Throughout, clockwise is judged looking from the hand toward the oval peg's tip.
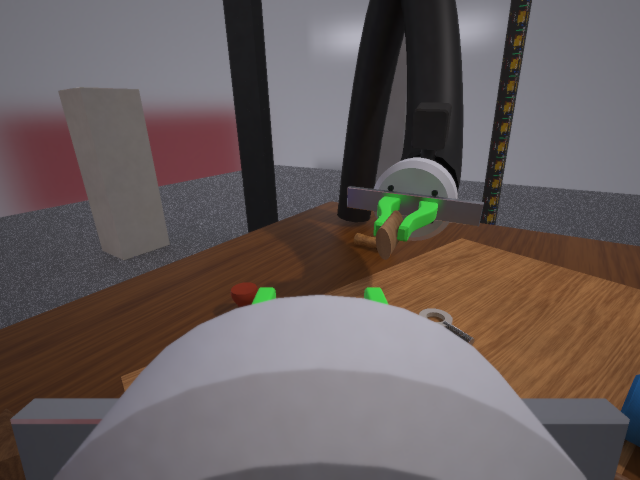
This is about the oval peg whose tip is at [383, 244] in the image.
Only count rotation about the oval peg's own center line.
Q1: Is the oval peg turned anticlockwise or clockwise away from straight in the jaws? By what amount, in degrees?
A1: Clockwise, 12°
